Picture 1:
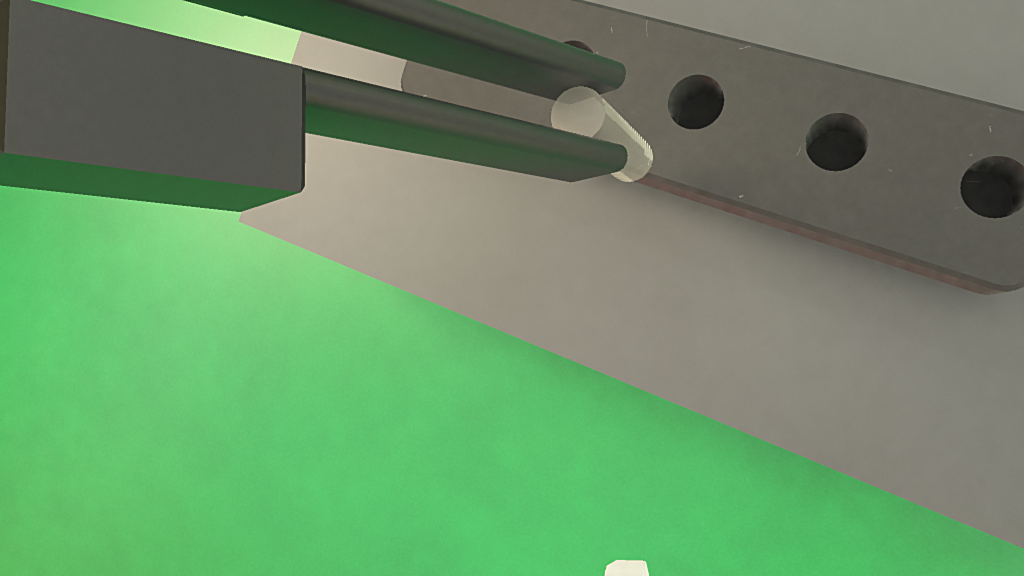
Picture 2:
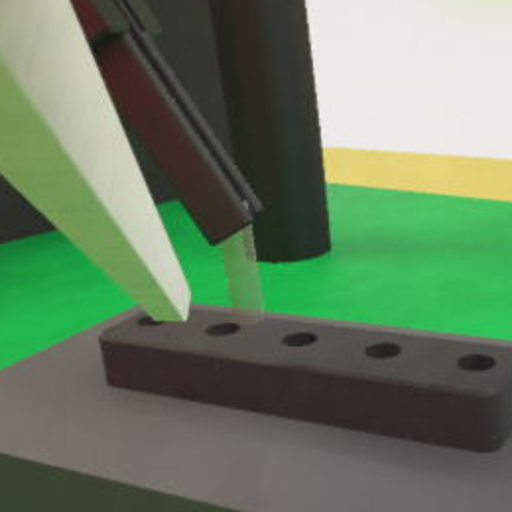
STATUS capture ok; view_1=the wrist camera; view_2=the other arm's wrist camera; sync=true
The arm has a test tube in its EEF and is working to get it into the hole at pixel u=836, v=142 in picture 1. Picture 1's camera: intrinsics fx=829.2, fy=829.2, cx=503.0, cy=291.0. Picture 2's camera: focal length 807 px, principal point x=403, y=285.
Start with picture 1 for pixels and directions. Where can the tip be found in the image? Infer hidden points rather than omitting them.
x=631, y=160
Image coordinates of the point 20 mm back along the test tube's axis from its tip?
x=603, y=136
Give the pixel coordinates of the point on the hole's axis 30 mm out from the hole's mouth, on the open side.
x=841, y=103
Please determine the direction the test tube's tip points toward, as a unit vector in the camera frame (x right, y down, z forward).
[0.39, 0.07, 0.92]
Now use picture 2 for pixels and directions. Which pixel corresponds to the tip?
x=249, y=320
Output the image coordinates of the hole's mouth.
x=383, y=350
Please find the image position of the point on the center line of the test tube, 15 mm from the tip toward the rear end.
x=241, y=271
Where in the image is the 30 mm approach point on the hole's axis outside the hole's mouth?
x=377, y=254
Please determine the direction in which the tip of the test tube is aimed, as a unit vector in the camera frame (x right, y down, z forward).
[0.10, 0.95, 0.29]
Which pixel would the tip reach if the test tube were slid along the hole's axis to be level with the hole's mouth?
x=254, y=358
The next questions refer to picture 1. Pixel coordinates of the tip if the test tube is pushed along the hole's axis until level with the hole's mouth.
x=642, y=170
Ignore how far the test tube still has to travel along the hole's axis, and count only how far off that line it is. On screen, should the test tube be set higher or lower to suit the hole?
higher
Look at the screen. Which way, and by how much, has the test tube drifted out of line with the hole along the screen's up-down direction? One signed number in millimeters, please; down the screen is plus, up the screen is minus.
+3 mm
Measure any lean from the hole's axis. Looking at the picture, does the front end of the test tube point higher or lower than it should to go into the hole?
lower
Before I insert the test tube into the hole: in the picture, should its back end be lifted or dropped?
Dropped
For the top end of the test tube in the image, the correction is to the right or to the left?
right
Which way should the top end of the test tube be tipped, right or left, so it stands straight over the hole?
It should be tipped right.
